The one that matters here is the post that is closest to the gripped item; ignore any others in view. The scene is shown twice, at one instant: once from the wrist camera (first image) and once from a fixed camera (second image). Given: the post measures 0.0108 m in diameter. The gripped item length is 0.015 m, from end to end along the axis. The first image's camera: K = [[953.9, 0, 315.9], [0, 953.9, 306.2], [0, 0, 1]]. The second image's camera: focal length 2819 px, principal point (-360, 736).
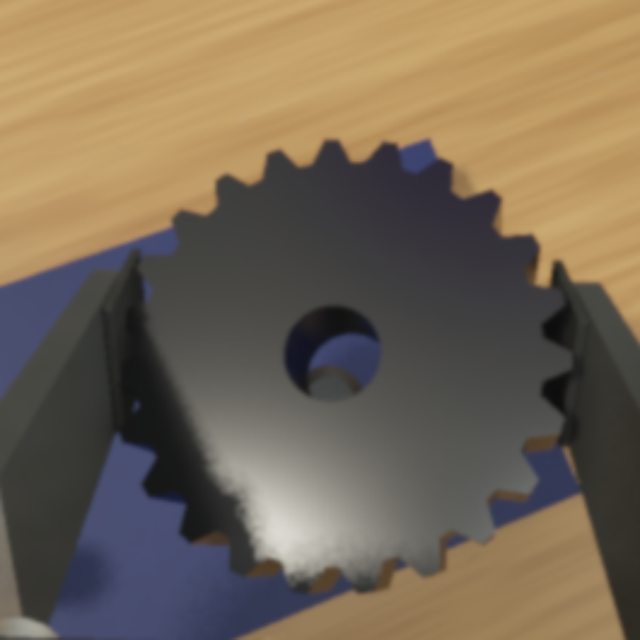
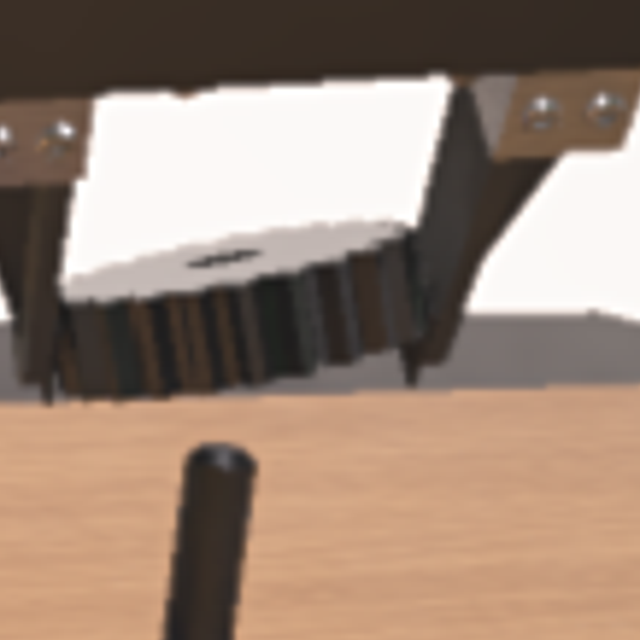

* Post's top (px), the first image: (329, 401)
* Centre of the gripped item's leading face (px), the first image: (351, 377)
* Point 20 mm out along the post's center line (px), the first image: (348, 384)
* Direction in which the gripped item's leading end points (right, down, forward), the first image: [0.18, 0.25, 0.95]
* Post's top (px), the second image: (223, 446)
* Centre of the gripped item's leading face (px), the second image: (240, 358)
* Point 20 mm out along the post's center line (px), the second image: (241, 311)
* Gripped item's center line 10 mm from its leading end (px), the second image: (229, 291)
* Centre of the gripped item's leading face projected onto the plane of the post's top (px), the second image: (228, 444)
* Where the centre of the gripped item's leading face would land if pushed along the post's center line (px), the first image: (339, 388)
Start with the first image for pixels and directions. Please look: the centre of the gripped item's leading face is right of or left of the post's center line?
Right
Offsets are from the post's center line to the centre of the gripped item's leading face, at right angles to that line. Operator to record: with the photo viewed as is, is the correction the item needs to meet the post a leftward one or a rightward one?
Leftward
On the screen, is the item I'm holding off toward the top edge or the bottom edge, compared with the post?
top
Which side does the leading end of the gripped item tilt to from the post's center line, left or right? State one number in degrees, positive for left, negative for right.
-15.9
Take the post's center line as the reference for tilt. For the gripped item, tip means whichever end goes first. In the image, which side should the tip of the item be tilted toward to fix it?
Left
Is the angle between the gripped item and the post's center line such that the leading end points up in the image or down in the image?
Down
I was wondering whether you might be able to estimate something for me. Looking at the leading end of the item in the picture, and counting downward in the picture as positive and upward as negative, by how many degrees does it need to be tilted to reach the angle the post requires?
-3.5°
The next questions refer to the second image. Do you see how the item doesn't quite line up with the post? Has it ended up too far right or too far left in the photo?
It's ended up too far right.
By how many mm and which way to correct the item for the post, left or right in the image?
1 mm left
